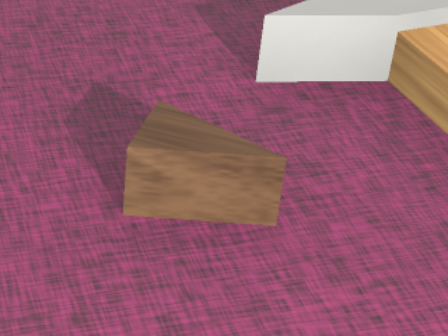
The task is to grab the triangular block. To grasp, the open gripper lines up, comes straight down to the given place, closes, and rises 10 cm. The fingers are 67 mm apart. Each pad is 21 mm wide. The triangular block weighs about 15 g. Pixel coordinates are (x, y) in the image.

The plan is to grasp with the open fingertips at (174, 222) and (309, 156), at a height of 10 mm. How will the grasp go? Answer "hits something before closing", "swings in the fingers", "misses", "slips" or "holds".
holds
